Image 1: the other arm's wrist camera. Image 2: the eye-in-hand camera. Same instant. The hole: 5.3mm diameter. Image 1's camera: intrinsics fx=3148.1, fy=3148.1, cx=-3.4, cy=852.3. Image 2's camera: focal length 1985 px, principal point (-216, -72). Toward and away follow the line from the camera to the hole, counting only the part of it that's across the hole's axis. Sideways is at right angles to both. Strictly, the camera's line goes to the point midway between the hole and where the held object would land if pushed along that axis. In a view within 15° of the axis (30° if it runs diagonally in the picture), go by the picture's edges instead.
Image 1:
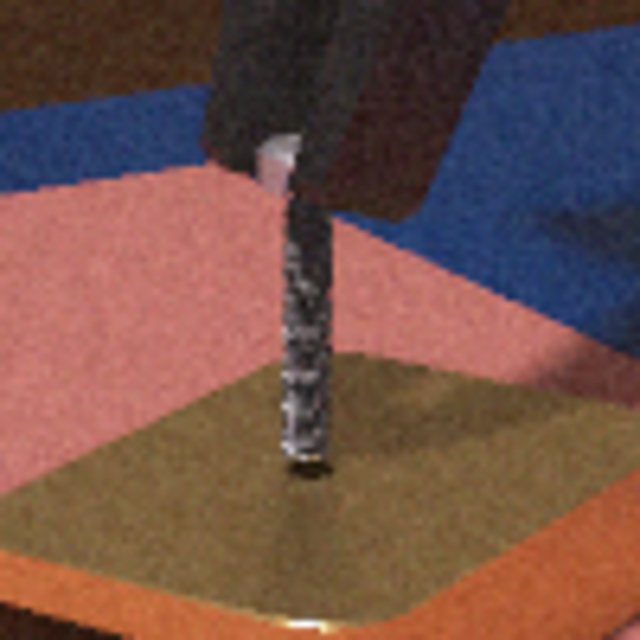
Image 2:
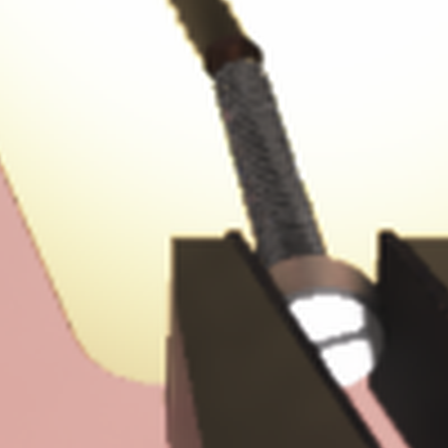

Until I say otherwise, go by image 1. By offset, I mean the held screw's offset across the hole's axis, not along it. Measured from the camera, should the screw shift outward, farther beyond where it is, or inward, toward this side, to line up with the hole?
Outward
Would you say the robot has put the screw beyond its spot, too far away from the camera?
No
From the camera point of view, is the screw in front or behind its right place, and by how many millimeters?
In front, 0.8 mm
